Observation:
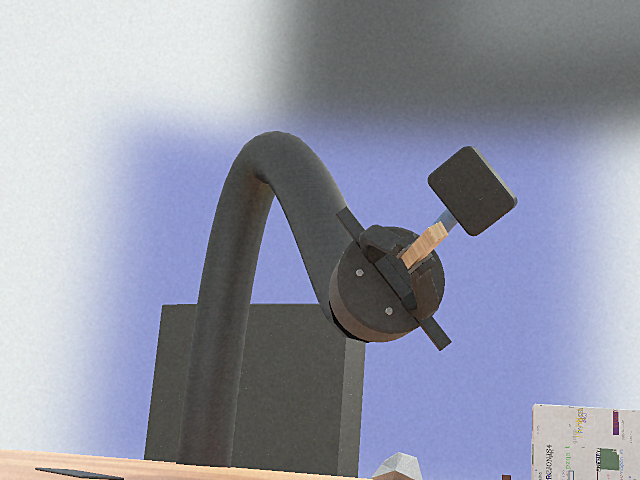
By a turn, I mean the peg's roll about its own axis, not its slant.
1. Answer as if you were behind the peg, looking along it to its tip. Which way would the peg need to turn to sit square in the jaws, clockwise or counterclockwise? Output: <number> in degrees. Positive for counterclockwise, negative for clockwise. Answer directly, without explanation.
-9
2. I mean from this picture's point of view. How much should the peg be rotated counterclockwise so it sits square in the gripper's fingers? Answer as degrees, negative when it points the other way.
9
